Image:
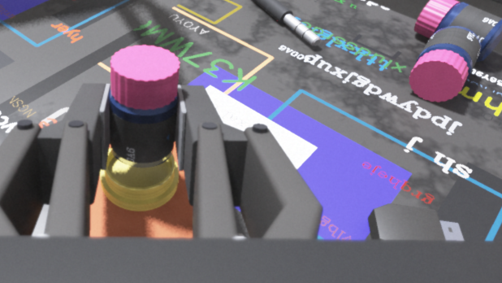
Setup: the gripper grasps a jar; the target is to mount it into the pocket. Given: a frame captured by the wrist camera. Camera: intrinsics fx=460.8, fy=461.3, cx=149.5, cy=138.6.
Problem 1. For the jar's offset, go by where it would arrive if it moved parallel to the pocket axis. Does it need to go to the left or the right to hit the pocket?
left
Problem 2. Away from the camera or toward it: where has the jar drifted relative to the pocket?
Toward it
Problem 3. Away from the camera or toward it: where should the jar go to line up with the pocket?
Away from it
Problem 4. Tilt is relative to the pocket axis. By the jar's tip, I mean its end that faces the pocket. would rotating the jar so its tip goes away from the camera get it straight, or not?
yes
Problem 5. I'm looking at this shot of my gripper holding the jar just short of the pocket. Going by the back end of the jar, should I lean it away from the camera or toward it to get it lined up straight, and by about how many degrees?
Toward the camera, 7°
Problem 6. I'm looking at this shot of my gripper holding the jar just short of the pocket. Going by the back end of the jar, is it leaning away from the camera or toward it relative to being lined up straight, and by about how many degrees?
Away from the camera, 7°
